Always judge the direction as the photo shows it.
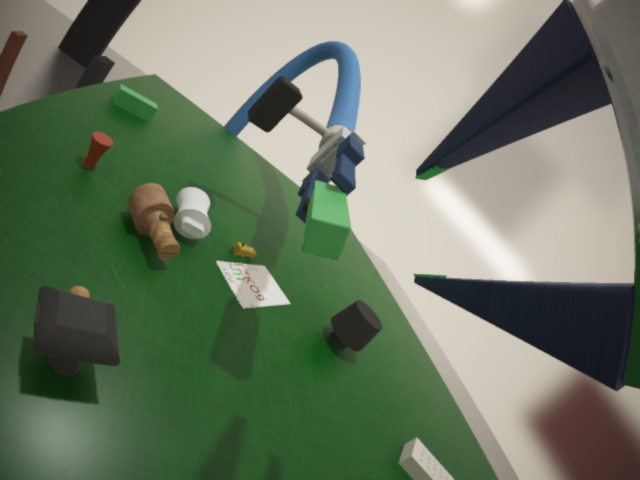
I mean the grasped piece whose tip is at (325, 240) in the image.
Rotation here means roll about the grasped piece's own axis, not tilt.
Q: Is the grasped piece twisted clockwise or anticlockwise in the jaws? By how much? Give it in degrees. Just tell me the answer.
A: anticlockwise, 28 degrees
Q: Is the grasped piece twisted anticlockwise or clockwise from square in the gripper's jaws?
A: anticlockwise
